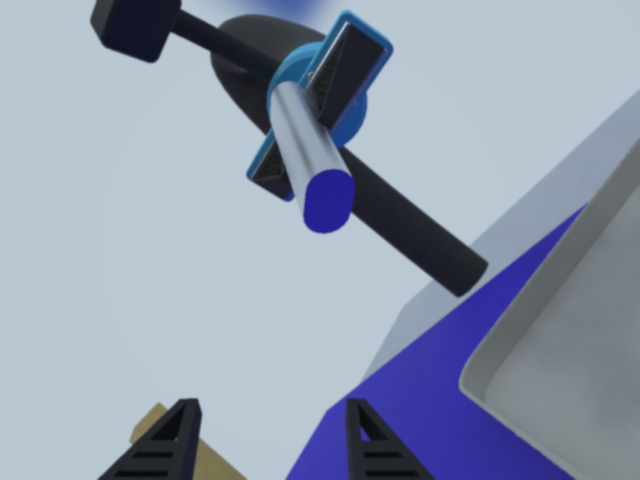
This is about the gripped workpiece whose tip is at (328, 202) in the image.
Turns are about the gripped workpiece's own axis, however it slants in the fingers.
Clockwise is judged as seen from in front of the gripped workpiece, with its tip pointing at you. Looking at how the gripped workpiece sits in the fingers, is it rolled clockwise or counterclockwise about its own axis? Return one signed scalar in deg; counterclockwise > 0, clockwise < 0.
27
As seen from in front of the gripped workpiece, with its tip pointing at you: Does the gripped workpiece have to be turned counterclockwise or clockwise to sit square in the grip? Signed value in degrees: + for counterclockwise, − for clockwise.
-27
